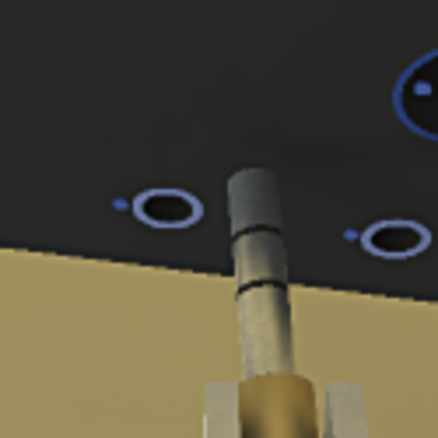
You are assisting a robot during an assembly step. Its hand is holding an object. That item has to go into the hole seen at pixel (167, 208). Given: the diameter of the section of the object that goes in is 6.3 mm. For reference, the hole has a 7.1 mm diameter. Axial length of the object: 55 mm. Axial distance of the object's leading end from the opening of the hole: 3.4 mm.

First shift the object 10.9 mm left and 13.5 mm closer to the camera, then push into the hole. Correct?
Not yet. That move goes the wrong way. Swing the object's tail end 6° left and 2° closer to the camera, pivoting on its tip. Shift the object 10.9 mm left and 13.5 mm farther from the camera. Then push it straight in.

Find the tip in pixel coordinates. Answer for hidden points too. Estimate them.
(252, 176)

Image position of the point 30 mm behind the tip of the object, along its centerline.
(271, 391)

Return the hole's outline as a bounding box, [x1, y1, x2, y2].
[141, 193, 193, 223]

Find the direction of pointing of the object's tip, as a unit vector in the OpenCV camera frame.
[-0.06, -0.93, 0.35]

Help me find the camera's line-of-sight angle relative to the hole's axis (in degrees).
56°

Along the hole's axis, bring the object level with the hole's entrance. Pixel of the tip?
(253, 153)

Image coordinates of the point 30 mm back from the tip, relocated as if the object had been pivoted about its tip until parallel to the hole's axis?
(243, 387)

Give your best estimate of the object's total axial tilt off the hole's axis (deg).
7°
